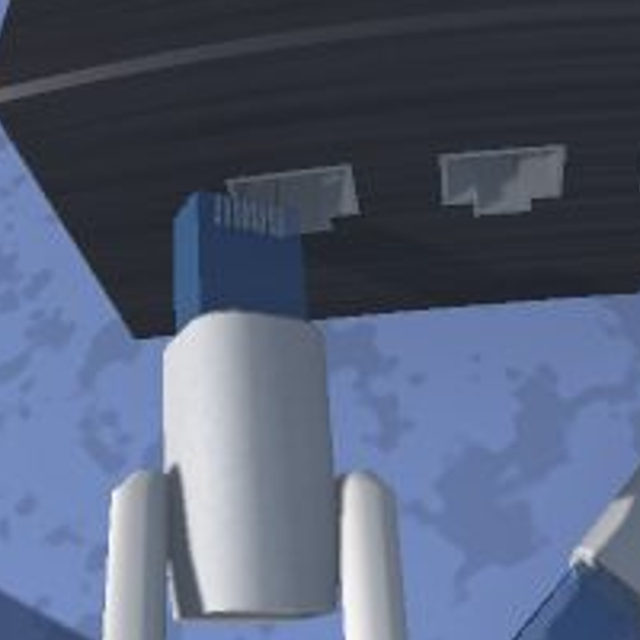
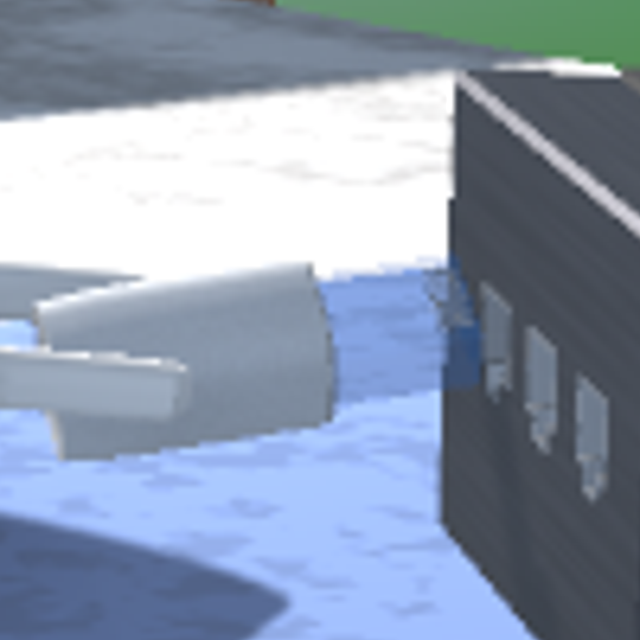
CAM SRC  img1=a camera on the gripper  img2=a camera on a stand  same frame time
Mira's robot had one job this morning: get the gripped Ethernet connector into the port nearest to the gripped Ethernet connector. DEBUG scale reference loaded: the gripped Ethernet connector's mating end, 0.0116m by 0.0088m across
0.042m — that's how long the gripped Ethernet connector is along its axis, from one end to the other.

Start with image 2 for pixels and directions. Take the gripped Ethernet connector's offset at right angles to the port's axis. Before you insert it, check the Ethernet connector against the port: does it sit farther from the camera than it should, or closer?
Farther
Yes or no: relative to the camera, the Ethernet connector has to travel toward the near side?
Yes
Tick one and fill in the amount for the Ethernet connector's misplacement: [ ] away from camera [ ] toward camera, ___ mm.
Away from camera, 6.1 mm
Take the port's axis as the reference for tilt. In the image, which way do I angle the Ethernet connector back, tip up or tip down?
Tip down
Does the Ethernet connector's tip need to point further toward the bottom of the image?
Yes
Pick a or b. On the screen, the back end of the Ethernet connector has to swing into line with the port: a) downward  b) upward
b
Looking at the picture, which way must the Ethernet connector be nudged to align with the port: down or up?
Down
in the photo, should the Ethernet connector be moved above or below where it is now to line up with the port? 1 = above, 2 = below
2
